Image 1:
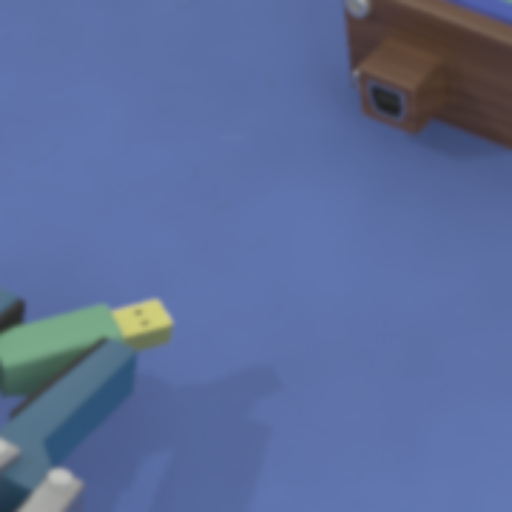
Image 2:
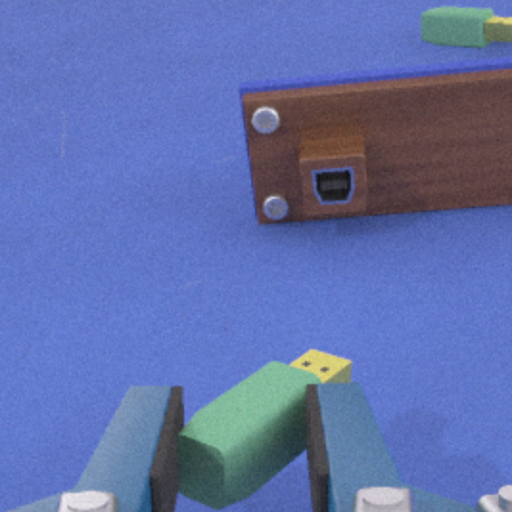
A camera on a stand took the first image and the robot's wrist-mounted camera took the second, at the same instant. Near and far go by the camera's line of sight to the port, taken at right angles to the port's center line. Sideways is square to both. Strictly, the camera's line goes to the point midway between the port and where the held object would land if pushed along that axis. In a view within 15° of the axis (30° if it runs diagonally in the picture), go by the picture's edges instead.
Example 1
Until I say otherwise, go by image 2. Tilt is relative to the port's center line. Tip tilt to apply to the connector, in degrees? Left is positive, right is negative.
+30°

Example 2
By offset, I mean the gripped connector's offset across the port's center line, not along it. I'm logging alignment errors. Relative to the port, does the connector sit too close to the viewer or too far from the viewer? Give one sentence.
It sits too close to the viewer.

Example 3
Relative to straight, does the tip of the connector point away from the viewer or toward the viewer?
away

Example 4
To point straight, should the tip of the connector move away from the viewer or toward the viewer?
toward

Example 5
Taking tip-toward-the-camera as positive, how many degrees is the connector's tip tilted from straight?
-8 degrees

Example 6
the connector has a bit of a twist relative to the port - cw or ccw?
cw
